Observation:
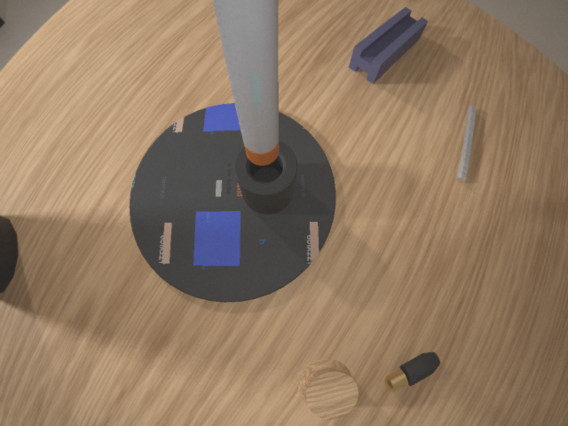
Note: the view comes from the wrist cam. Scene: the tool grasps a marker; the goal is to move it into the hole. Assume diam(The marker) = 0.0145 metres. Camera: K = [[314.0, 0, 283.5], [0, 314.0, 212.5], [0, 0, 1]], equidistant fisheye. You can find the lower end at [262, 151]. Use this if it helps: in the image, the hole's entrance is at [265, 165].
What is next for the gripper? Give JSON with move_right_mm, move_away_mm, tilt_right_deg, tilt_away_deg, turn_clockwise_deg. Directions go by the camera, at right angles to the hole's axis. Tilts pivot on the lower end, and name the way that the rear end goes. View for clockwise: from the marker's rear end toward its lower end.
{"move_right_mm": 1.1, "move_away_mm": 10.0, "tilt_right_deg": 1, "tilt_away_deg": 1, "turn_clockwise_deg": 0}
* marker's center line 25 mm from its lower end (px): [259, 122]
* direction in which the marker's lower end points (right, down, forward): [-0.01, 0.25, 0.97]
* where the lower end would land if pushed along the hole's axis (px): [265, 182]
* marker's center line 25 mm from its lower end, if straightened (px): [259, 121]
